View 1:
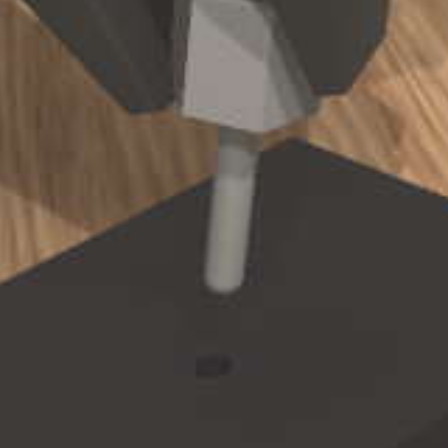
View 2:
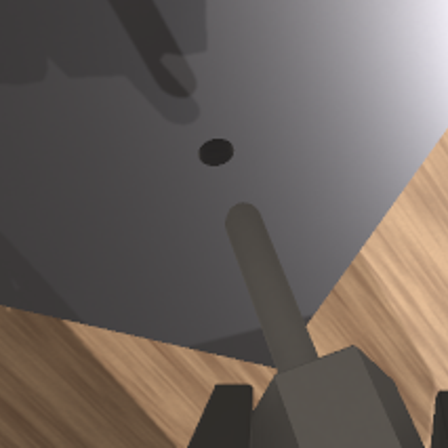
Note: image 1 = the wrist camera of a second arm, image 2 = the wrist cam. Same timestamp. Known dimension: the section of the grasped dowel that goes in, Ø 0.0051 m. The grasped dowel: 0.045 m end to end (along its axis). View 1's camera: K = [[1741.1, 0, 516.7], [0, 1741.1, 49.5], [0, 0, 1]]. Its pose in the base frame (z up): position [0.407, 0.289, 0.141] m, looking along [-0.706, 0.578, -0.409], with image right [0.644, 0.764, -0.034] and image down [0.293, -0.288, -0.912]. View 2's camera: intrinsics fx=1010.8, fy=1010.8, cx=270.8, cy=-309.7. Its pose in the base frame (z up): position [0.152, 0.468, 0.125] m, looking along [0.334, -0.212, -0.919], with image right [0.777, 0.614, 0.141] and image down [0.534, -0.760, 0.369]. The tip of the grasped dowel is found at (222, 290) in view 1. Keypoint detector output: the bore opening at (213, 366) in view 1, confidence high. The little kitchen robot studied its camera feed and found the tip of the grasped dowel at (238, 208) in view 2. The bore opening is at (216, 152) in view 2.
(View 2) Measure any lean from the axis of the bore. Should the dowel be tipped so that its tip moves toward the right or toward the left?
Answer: Its tip should move toward the right.

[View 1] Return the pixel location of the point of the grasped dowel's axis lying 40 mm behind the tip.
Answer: (252, 12)

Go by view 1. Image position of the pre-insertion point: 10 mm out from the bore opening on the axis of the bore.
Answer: (205, 301)

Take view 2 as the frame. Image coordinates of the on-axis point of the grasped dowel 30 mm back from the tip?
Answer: (320, 421)

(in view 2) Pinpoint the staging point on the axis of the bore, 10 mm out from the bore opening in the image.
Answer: (222, 209)

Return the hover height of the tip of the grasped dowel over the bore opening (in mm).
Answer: 11.2 mm

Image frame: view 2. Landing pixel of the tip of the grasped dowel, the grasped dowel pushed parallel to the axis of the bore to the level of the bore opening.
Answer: (229, 145)

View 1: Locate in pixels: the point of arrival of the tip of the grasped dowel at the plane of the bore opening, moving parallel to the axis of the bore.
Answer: (230, 363)
